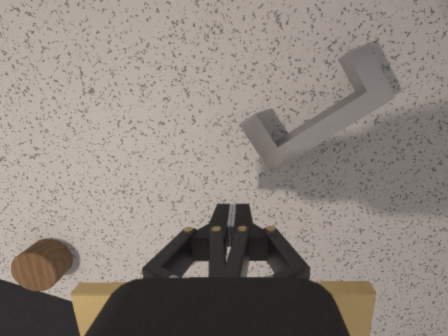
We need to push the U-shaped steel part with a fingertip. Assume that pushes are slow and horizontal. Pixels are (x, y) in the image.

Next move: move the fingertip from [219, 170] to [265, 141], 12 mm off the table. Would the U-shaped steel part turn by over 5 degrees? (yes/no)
no
